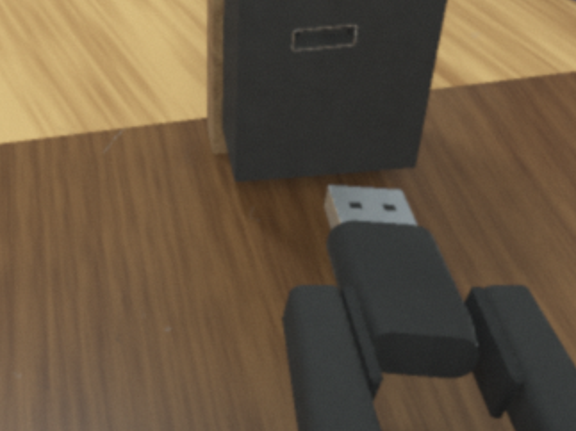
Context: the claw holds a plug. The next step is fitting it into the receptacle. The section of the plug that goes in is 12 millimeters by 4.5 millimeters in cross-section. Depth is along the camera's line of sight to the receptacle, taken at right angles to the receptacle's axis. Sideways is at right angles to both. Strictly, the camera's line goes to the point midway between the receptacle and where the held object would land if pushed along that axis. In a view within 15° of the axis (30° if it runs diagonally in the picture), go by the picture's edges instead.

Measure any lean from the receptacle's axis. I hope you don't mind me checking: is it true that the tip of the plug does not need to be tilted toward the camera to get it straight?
No

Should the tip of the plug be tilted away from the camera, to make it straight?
No

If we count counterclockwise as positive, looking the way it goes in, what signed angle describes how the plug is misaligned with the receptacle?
-7°

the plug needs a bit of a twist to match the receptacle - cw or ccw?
ccw

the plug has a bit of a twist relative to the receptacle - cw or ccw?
cw

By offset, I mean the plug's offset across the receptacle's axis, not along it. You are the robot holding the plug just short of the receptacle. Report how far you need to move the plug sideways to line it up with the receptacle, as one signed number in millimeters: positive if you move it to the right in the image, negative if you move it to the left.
+4.1 mm

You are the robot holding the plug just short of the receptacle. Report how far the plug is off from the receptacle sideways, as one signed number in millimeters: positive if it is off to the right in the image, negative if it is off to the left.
-4.1 mm

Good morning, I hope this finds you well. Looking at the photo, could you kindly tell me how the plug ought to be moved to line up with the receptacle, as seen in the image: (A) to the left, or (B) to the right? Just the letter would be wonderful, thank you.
B
